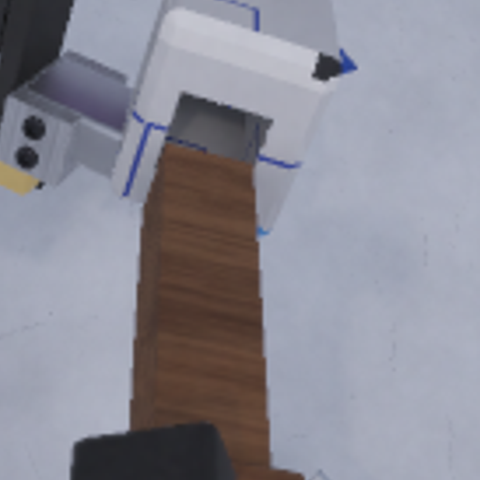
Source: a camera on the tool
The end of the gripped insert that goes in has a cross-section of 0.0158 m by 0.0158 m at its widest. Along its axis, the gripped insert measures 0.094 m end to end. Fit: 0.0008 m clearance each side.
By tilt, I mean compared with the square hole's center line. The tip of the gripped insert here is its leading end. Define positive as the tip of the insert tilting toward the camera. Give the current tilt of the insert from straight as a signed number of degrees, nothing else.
6
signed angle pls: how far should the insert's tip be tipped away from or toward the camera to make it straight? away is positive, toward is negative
+6°
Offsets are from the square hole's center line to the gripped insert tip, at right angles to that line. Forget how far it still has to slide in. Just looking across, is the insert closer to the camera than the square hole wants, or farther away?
farther away
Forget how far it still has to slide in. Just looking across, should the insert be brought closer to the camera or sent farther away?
closer
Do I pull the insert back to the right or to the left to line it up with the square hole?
right
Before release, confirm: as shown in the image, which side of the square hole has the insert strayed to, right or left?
Left
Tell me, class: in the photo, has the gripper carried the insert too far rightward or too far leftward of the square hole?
It has carried it too far leftward.
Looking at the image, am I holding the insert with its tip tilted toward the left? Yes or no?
Yes
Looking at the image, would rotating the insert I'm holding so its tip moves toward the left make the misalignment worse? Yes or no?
Yes
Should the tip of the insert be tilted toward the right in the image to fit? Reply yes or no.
yes
